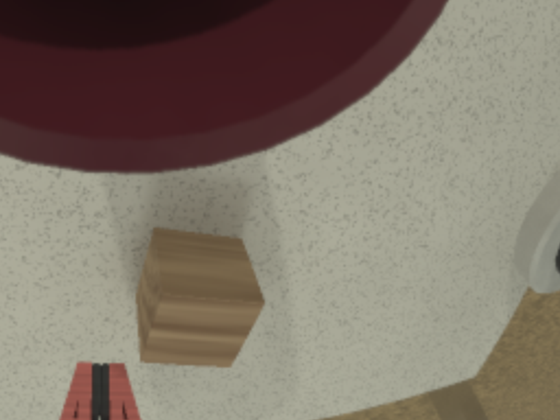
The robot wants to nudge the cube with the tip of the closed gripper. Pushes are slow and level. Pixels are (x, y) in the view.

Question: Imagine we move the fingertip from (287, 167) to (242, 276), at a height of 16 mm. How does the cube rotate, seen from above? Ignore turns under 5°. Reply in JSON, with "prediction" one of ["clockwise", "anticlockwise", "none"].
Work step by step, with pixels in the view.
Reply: In the view, it goes mostly down.
The center of mass is at (193, 298). Projected to the push's height, it's at (192, 292).
The push's line passes right of the center of mass.
Pushing down, right of the center of mass, turns it clockwise.
Answer: {"prediction": "clockwise"}
